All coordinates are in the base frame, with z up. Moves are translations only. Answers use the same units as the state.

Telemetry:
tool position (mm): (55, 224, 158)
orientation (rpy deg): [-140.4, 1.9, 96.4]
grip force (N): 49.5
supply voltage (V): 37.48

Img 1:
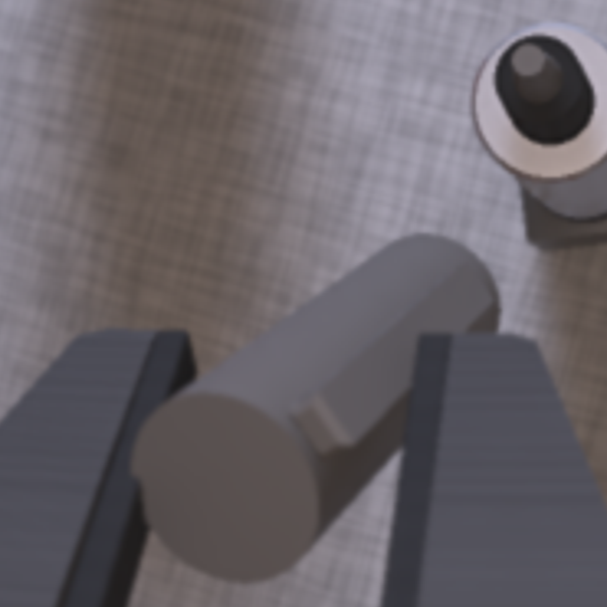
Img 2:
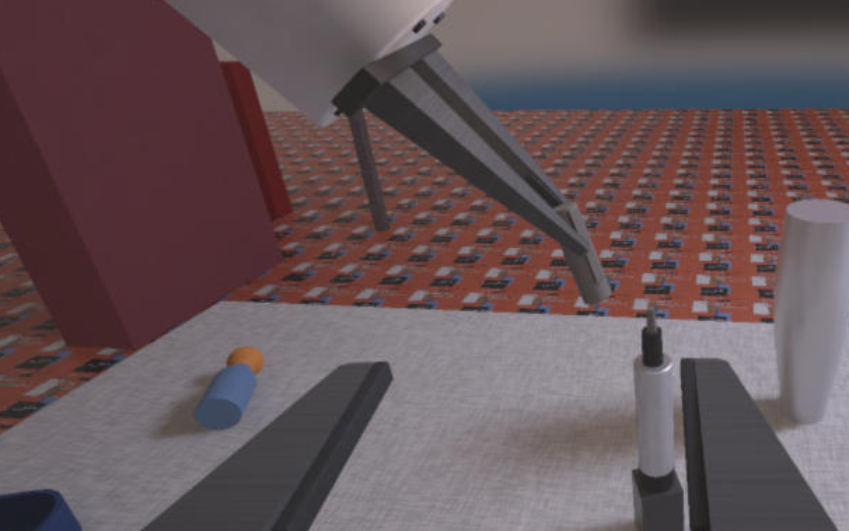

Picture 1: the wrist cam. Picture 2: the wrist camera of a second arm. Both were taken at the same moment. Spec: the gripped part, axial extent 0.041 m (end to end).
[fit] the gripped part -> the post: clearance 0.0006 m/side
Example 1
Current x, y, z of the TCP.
(55, 224, 158)
